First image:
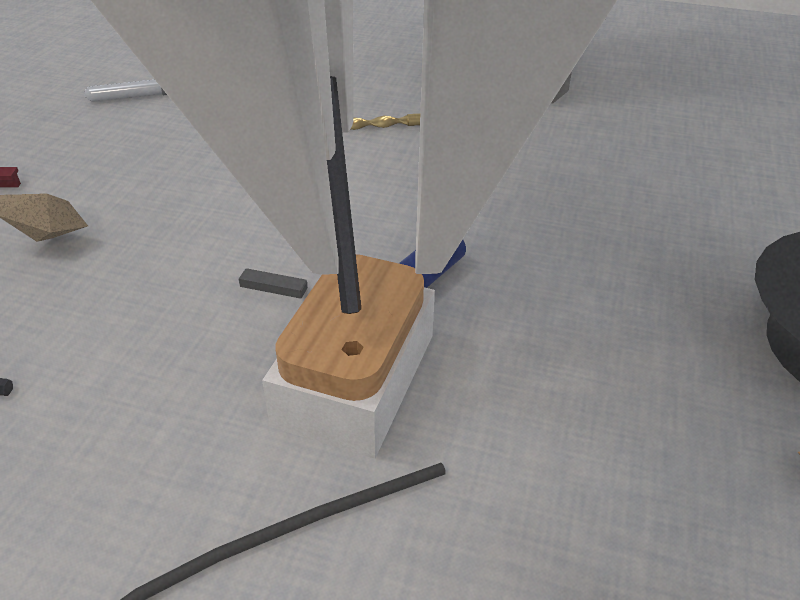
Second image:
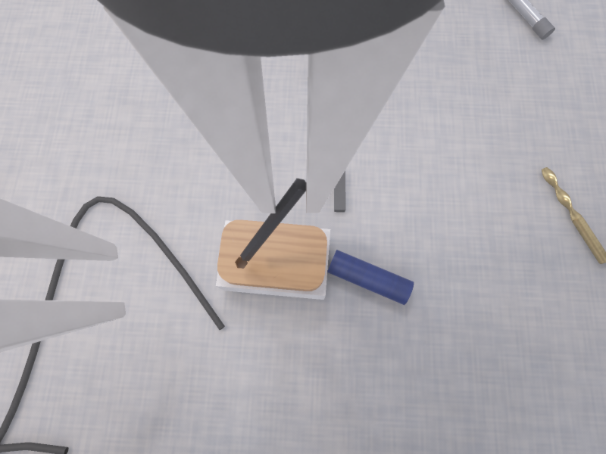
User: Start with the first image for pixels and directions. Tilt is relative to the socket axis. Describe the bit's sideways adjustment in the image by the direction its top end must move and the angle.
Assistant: Right, 4°
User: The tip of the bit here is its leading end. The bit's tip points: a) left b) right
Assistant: b
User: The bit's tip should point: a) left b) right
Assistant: a
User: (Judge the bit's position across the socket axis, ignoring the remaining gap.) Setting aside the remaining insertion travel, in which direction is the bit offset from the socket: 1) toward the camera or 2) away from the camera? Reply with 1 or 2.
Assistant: 2
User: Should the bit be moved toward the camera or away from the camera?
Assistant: toward the camera
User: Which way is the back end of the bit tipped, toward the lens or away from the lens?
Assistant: Away from the lens
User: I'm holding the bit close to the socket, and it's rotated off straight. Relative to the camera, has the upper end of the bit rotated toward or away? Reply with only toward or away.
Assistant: away
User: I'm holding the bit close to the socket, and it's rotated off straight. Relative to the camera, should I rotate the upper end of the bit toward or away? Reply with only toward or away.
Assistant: toward
